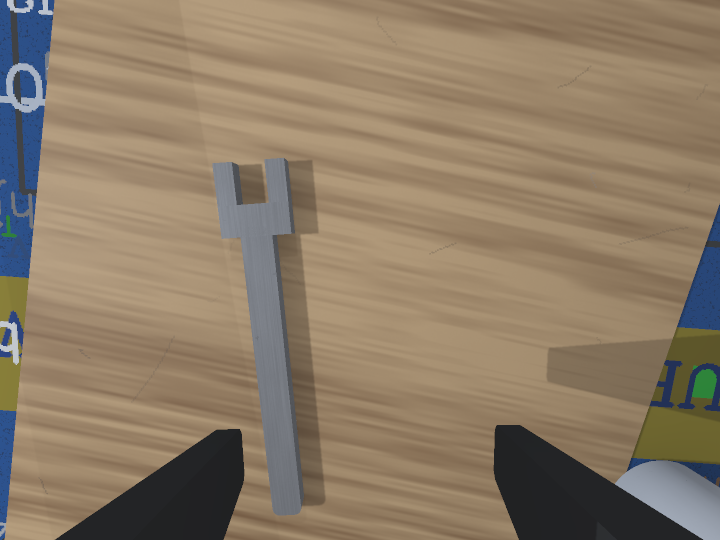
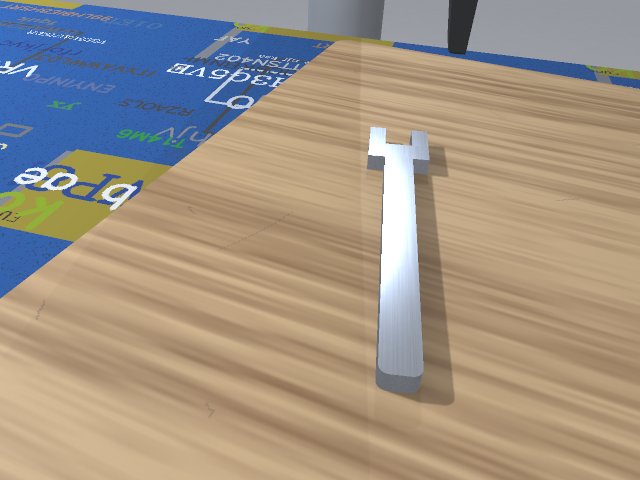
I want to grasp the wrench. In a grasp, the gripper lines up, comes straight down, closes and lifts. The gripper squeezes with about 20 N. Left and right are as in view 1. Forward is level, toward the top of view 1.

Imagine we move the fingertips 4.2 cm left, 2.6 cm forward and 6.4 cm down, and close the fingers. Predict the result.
The fingers miss it, and close on air.
